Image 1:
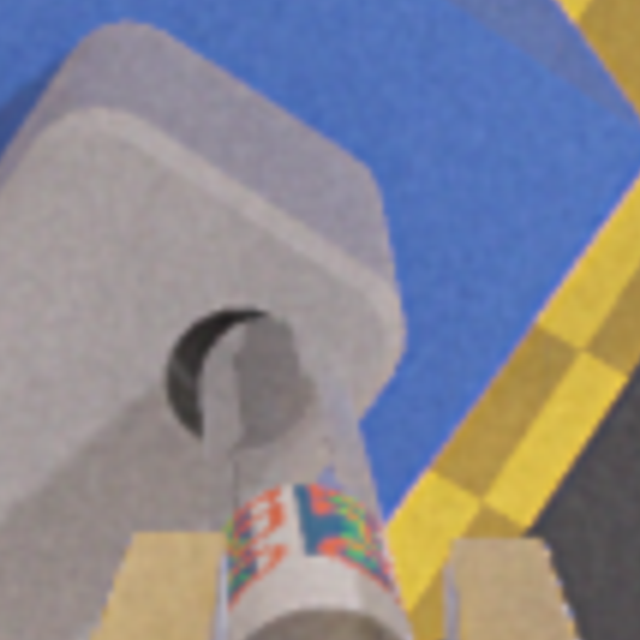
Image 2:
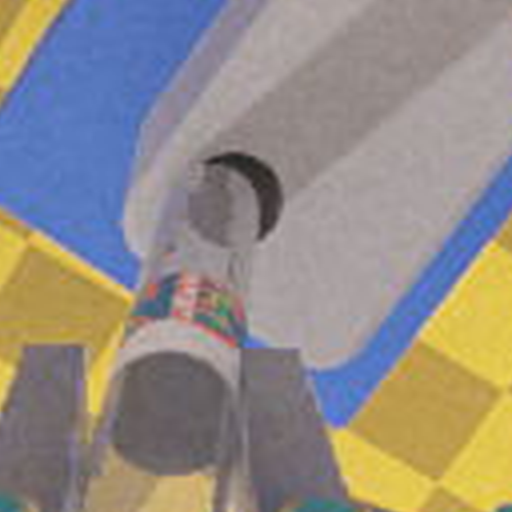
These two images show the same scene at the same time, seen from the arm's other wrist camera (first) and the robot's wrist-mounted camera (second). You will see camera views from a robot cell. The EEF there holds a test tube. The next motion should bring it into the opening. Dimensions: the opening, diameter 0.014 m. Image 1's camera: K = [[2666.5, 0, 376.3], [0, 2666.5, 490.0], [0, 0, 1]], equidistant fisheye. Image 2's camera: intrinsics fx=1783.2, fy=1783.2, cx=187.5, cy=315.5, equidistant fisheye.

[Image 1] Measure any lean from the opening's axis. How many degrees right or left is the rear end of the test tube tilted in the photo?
2.4° right.

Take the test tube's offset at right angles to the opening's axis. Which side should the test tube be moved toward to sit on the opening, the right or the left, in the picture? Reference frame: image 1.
left

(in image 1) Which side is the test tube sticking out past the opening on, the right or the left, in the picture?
right

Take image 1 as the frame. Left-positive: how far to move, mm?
3.2 mm
